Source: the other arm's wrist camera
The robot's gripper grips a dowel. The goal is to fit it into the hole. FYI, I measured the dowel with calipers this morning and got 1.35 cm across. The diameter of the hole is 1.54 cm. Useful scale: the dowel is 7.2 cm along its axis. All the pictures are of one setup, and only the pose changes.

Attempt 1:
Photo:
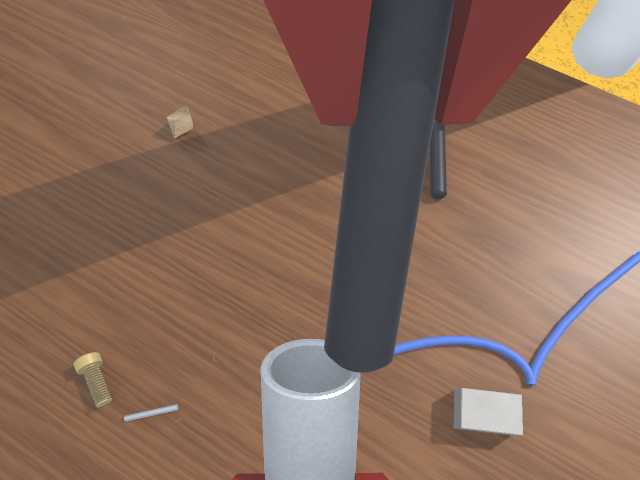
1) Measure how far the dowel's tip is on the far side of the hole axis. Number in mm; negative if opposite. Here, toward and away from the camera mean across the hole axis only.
2.2
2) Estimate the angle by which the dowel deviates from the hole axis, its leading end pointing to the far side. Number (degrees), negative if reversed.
-2
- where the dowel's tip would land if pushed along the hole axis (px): [357, 360]
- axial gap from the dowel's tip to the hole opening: 0.6 mm

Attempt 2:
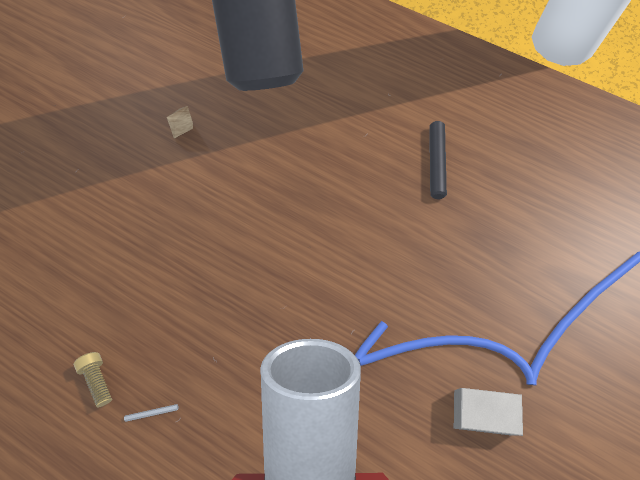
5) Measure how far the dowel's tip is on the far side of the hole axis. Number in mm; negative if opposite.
11.7
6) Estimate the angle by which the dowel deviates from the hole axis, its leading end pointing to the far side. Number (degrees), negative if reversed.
1
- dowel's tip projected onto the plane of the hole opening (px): [272, 332]
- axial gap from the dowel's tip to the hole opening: 50.4 mm

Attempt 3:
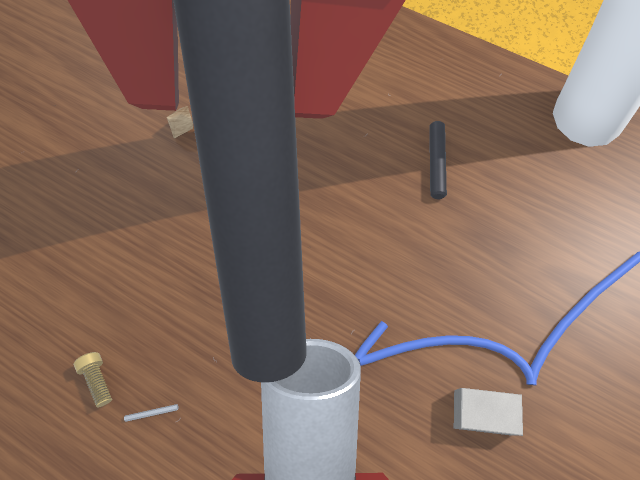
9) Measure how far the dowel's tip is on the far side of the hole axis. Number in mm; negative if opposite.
-3.2
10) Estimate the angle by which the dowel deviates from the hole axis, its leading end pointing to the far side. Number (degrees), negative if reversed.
11
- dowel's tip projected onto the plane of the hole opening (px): [270, 376]
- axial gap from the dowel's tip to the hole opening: 3.5 mm

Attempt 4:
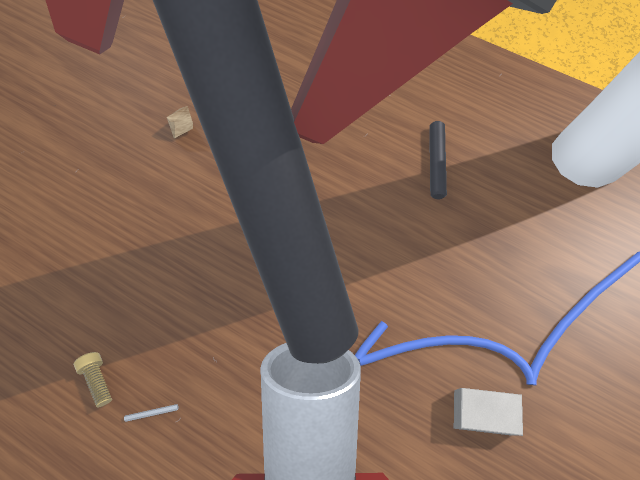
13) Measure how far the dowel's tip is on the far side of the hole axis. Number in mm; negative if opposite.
0.1
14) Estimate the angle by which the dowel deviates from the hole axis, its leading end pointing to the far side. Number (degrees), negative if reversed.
5
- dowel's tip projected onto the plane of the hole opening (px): [325, 364]
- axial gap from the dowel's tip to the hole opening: 4.4 mm

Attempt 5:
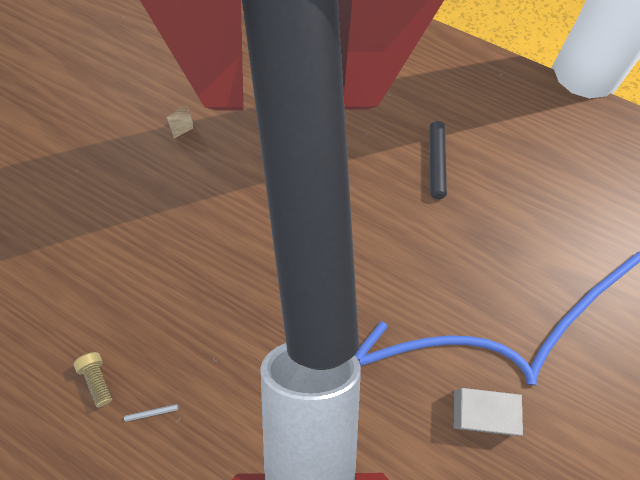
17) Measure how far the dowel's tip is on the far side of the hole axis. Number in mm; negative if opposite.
-0.6
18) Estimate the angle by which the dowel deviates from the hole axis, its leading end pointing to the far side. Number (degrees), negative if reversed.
1
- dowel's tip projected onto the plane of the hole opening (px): [323, 367]
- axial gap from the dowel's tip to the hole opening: 3.1 mm

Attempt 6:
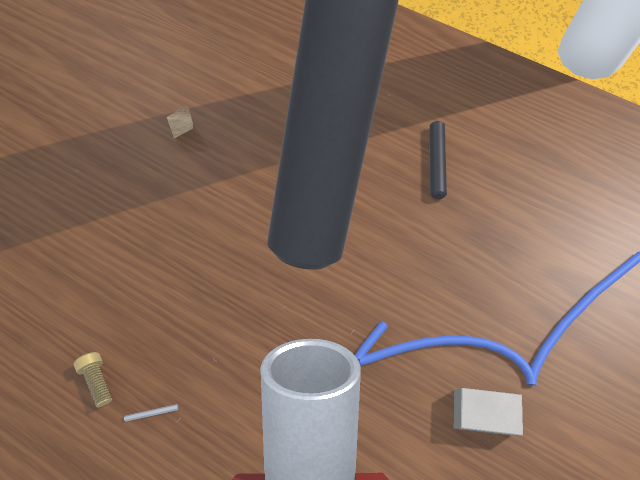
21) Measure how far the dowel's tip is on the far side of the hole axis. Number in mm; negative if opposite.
1.6
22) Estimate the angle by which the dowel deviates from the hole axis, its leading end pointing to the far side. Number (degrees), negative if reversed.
0
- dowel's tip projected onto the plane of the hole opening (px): [303, 360]
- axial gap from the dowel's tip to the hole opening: 21.9 mm

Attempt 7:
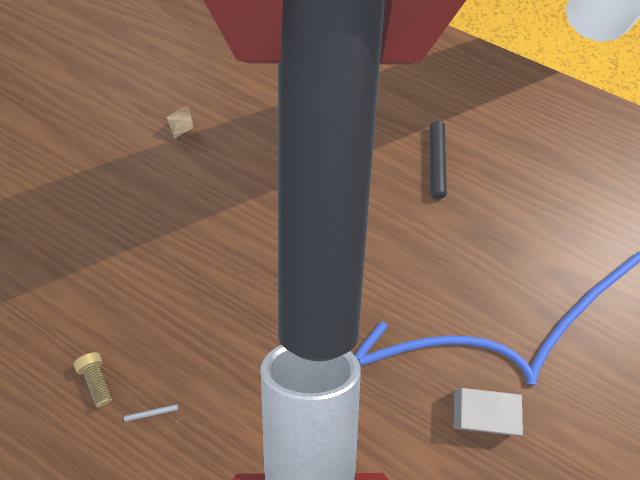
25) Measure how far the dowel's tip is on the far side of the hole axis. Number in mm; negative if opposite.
-8.1
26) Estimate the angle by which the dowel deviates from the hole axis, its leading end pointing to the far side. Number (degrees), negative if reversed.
2
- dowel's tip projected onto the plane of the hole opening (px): [317, 392]
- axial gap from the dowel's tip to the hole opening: 10.2 mm

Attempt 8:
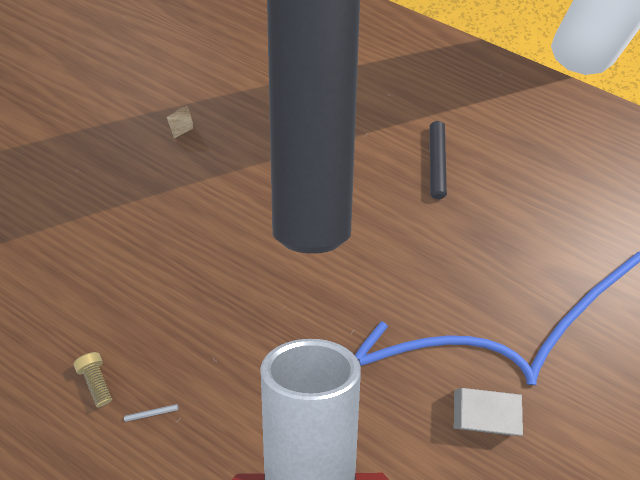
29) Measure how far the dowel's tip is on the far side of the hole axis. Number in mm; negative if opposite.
0.0
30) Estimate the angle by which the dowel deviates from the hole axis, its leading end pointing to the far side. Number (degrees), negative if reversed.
0
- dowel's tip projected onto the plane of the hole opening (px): [310, 365]
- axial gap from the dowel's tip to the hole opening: 25.4 mm
